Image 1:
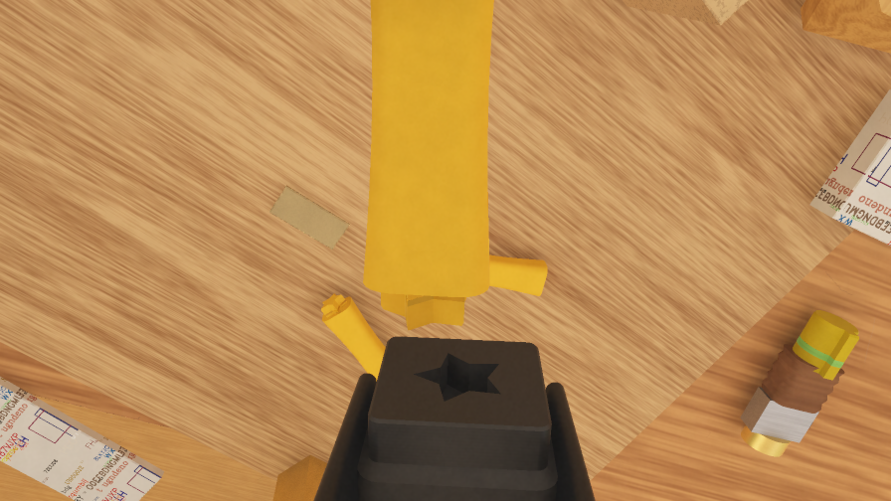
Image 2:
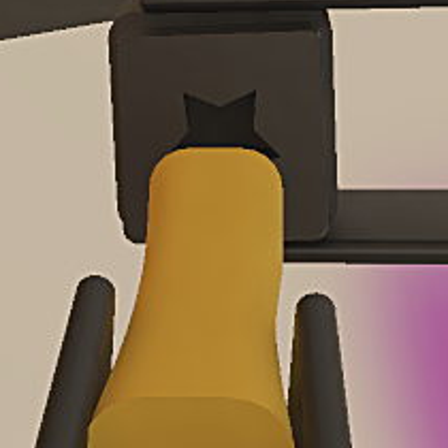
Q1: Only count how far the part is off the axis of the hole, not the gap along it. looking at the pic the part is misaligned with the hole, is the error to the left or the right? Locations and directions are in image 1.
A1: to the left

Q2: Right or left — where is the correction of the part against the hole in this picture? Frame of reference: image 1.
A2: Right

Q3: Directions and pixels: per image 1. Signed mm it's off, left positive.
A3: 5 mm

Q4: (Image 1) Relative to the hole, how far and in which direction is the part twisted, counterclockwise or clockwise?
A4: It's twisted 2° clockwise.
